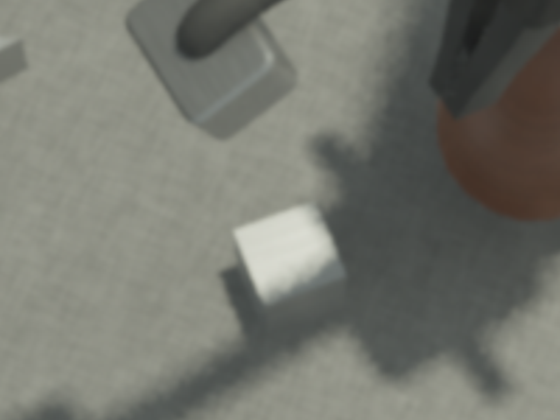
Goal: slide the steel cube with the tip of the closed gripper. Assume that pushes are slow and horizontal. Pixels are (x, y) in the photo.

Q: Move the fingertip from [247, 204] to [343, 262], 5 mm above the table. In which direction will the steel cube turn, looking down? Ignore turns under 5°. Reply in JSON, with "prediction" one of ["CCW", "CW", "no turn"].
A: {"prediction": "CW"}
